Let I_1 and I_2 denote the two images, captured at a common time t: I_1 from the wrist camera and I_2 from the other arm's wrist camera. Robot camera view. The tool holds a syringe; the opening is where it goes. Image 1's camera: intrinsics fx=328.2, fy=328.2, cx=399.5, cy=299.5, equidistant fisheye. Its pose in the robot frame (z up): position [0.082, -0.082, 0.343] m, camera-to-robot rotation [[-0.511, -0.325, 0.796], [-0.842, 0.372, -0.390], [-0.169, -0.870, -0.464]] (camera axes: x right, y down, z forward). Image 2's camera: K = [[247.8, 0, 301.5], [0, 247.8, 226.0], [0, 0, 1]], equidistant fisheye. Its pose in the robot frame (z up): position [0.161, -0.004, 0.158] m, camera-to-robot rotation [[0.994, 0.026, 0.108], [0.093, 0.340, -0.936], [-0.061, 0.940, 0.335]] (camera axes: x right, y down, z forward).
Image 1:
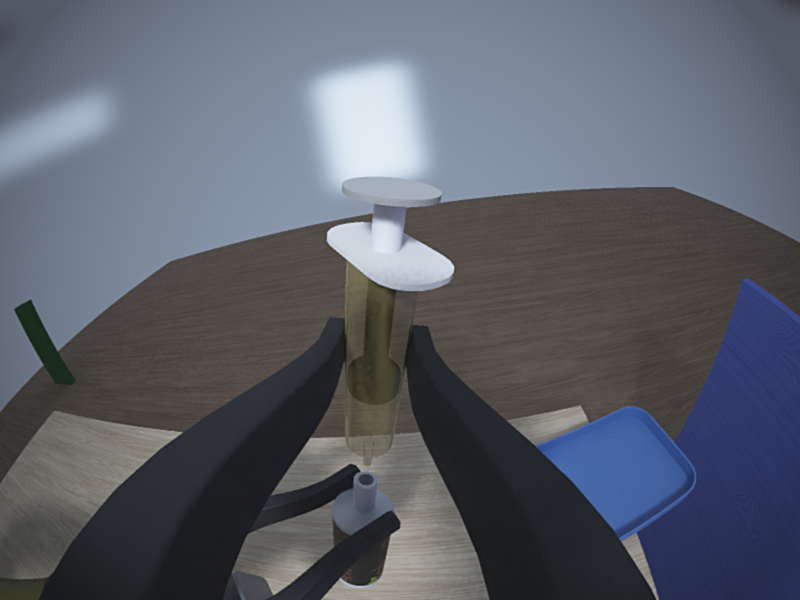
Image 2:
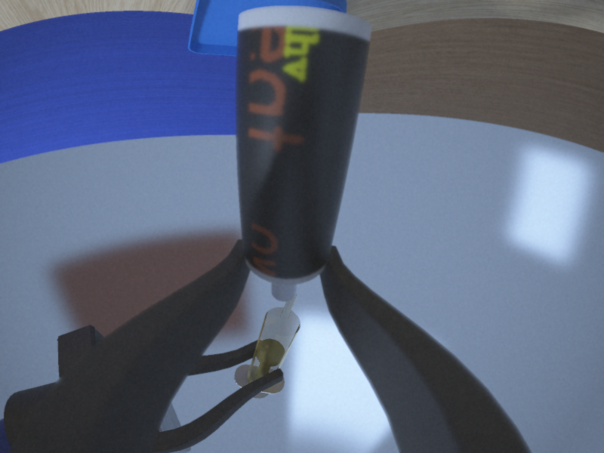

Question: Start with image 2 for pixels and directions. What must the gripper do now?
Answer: Swing the syringe's tail end 10.8 deg right and 8.3 deg to the far side, pivoting on its tip. Move the syringe 4.2 mm left and 2.9 mm to the near side. Then guide it straight in.
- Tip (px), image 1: [367, 463]
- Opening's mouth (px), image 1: [366, 479]
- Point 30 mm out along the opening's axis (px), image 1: [370, 429]
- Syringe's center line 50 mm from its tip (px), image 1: [373, 388]
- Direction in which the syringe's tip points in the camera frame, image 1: [-0.11, 0.84, 0.53]
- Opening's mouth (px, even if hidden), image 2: [283, 291]
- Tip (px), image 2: [293, 294]
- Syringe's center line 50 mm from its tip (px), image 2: [271, 348]
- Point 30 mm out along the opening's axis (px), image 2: [282, 325]
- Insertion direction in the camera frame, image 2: [0.09, -0.78, -0.62]
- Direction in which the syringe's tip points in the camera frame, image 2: [0.28, -0.83, -0.49]
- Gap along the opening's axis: 5.1 mm
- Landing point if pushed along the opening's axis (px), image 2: [294, 287]
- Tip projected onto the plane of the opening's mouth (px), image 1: [366, 471]

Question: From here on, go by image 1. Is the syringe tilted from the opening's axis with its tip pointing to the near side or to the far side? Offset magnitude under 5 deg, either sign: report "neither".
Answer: Far side

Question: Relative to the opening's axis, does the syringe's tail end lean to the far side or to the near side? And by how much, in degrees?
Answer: Near side, 13.6 deg
